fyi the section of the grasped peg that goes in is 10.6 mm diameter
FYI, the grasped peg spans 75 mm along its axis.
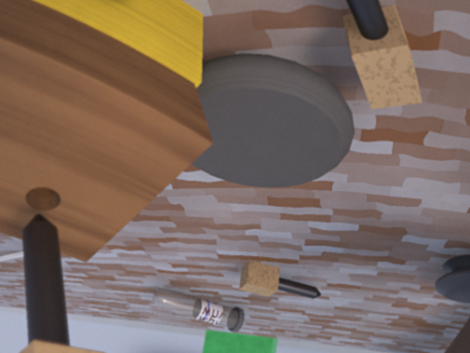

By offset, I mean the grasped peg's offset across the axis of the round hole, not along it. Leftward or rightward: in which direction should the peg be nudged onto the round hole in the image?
Rightward
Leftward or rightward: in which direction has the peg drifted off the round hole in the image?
Leftward
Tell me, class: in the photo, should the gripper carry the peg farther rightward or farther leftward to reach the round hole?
It should carry it farther rightward.
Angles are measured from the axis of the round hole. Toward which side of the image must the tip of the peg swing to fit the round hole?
Right
